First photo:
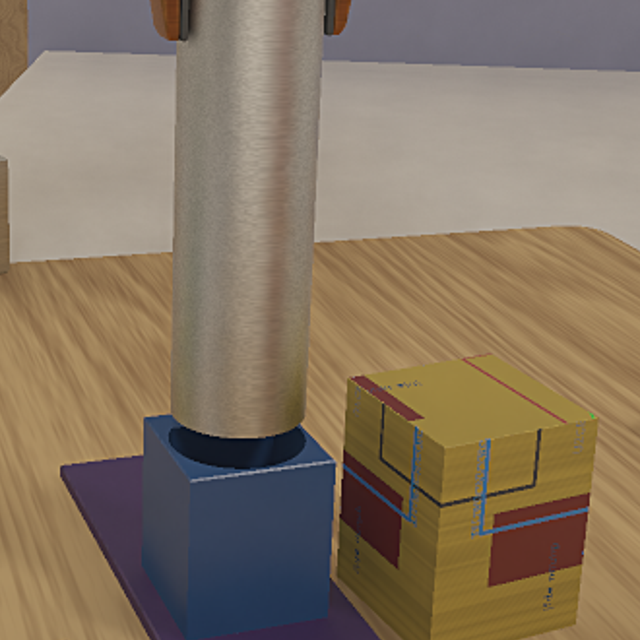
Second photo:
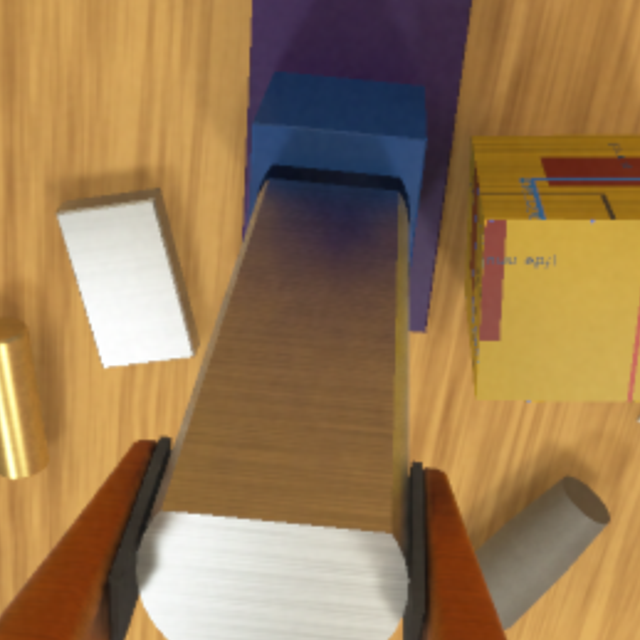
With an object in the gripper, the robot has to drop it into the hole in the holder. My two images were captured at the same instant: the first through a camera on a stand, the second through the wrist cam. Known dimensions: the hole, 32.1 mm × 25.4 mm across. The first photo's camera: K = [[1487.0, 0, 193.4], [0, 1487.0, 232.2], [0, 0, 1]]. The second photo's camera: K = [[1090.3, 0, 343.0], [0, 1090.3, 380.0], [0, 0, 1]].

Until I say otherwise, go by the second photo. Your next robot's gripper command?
It's lined up and straight, so push it straight in.

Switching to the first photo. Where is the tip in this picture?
(237, 409)

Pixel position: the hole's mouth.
(237, 437)

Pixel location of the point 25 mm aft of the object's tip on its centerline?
(241, 307)

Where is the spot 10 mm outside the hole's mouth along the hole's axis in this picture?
(238, 398)

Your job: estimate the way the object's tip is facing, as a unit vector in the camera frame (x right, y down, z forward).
[-0.02, 0.95, 0.30]

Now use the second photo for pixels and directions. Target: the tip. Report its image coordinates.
(330, 226)

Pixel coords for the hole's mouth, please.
(332, 213)

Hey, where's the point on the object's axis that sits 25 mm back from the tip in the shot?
(321, 278)

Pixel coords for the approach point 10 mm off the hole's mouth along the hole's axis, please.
(329, 232)

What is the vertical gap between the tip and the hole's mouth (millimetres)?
7.2 mm

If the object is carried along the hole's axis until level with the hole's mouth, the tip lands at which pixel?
(332, 213)

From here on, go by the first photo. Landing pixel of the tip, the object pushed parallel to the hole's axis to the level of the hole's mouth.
(237, 437)
